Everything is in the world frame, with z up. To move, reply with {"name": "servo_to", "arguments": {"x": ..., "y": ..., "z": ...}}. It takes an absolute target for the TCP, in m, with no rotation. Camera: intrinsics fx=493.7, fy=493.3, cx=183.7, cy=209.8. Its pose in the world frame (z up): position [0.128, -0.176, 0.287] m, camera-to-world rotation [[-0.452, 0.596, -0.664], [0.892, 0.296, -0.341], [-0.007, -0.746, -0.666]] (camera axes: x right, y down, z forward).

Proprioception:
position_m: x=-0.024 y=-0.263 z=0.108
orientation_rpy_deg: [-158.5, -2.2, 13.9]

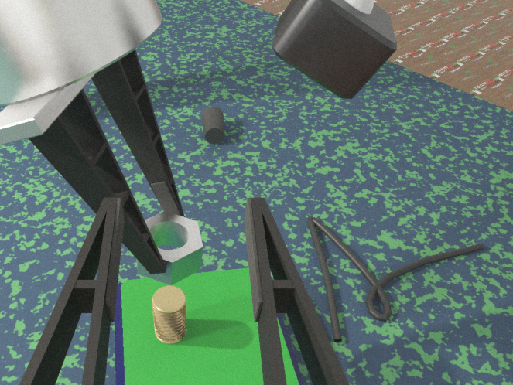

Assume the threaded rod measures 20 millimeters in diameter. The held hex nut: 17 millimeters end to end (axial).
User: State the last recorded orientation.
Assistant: [-158.5, -2.2, 13.9]
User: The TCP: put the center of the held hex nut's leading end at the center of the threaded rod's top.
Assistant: {"name": "servo_to", "arguments": {"x": -0.025, "y": -0.263, "z": 0.074}}
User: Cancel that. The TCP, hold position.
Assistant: {"name": "servo_to", "arguments": {"x": -0.024, "y": -0.263, "z": 0.108}}
